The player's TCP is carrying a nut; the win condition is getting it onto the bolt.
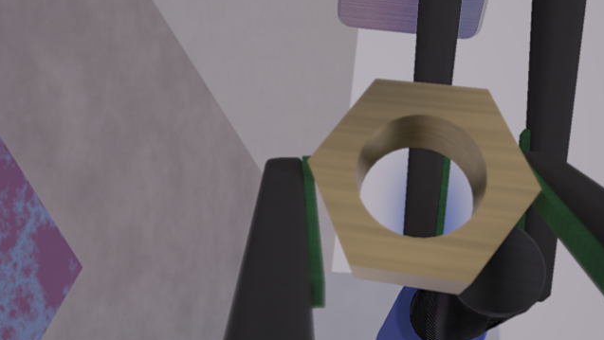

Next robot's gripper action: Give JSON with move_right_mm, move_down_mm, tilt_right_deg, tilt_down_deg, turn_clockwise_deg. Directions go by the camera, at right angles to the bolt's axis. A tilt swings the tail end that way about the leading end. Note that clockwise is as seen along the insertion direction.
{"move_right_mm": 16.1, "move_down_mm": 10.2, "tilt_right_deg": 4, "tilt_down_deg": -4, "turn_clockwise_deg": 0}
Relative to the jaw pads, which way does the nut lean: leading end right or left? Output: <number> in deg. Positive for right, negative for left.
8
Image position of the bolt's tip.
(496, 266)
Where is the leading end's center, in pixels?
(415, 200)
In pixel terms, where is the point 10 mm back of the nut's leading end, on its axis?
(418, 185)
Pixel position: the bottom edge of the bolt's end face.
(502, 313)
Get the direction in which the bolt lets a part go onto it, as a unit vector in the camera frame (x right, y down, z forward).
[0.07, 0.37, 0.92]
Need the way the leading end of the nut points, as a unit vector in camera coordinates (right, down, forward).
[0.15, 0.31, 0.94]
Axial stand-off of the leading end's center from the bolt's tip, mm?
12 mm
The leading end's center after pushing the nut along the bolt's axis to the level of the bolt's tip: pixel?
(409, 217)
